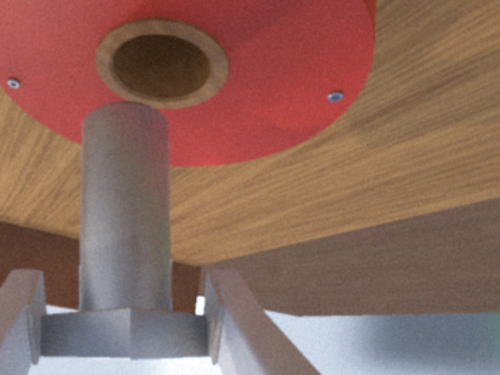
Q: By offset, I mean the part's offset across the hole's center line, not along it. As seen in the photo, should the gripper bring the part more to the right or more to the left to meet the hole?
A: It should bring it more to the right.

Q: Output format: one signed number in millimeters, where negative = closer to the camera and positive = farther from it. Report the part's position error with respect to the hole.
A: 9

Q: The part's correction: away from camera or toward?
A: Toward the camera.

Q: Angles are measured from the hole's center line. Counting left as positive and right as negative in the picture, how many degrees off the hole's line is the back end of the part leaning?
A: -8°

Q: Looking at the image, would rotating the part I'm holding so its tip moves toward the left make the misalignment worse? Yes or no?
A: Yes

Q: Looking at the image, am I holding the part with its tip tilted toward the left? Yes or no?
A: Yes
